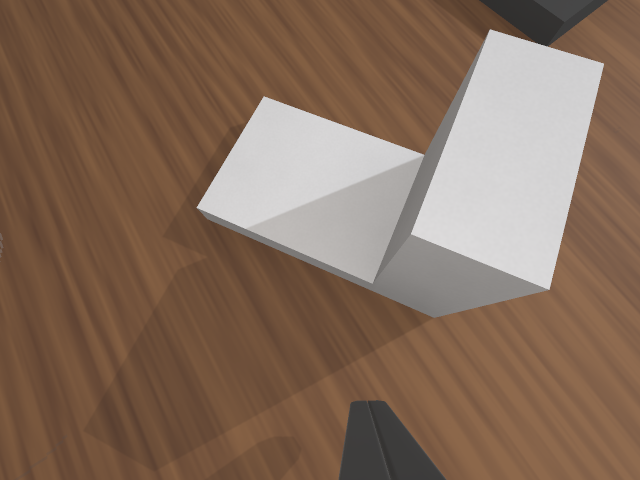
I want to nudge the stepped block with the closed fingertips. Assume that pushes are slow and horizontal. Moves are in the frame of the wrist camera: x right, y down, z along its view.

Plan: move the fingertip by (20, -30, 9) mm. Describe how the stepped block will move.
It slides, and turns counterclockwise by about 10° (seen from above).

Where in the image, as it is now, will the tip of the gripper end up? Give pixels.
(433, 285)

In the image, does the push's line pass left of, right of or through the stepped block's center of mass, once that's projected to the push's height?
Right of it
